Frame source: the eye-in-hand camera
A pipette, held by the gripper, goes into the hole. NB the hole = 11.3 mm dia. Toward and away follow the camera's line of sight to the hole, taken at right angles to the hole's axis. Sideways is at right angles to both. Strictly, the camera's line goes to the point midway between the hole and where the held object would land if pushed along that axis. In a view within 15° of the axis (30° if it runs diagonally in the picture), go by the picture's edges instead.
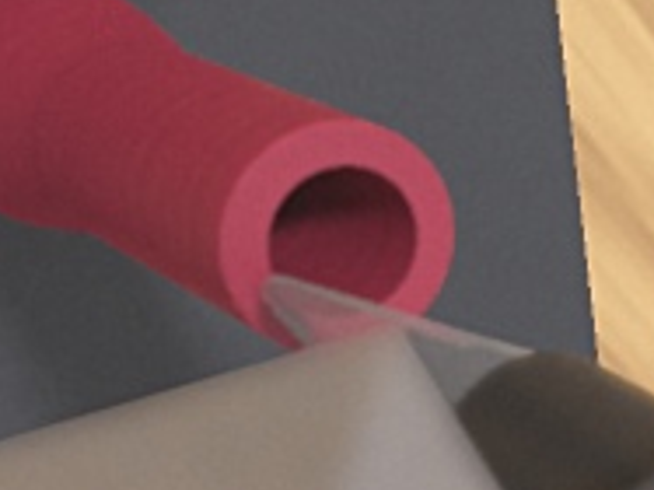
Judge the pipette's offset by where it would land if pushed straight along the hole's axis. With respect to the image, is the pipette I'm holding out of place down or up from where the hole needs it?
down
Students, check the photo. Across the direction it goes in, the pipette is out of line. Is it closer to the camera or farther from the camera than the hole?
Closer
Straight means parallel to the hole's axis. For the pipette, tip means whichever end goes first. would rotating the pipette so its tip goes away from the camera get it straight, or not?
no
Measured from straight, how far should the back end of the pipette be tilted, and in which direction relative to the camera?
2°, away from the camera
